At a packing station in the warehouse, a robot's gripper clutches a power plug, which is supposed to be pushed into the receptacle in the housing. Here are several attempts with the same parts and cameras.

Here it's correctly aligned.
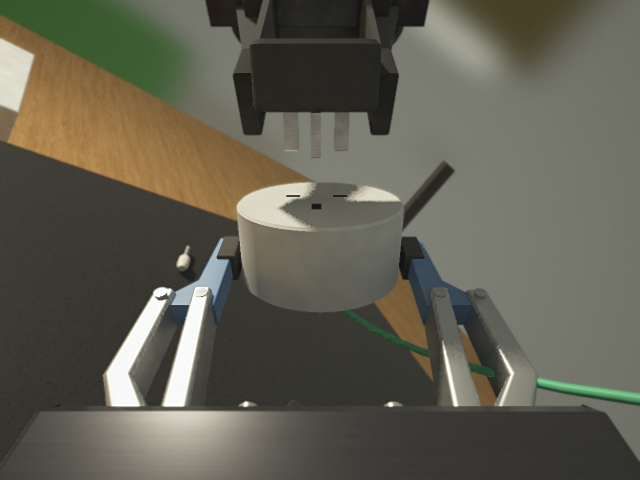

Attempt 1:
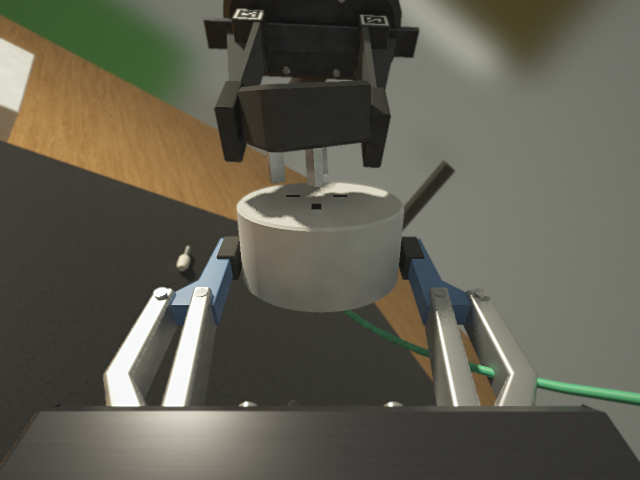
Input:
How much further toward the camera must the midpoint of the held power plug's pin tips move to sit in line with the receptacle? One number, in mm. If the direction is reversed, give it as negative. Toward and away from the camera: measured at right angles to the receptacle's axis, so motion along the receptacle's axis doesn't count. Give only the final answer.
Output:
+4.2
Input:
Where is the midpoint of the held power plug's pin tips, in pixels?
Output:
[308, 182]
